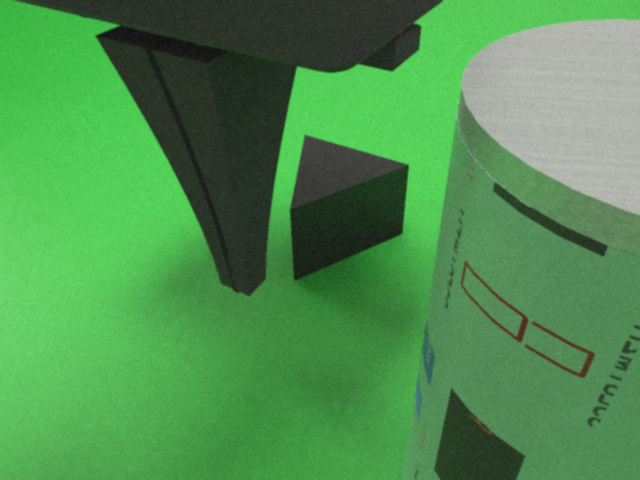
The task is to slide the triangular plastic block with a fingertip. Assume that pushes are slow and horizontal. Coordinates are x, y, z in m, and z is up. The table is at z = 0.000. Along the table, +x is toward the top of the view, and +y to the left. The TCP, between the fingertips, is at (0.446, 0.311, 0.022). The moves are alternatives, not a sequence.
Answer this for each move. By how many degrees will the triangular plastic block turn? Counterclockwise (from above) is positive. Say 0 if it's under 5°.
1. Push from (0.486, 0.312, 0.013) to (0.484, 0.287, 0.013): 29
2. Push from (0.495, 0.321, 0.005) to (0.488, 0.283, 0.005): 35
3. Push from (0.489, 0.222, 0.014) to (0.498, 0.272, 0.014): 27
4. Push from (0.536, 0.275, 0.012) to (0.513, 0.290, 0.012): 25
